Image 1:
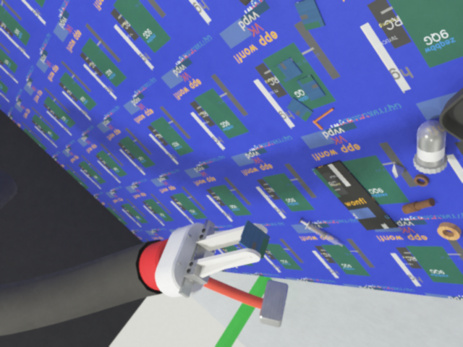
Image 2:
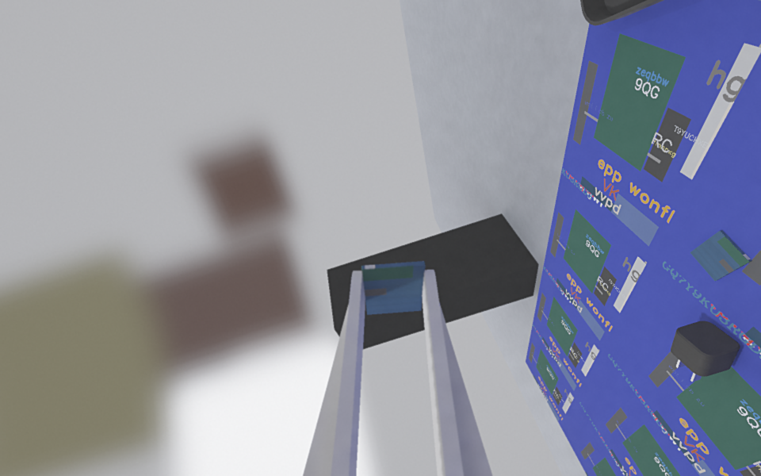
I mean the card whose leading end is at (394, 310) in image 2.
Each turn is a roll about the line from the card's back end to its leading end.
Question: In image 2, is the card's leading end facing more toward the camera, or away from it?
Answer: away

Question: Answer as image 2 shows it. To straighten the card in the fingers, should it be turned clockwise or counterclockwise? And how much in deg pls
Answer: 4° clockwise
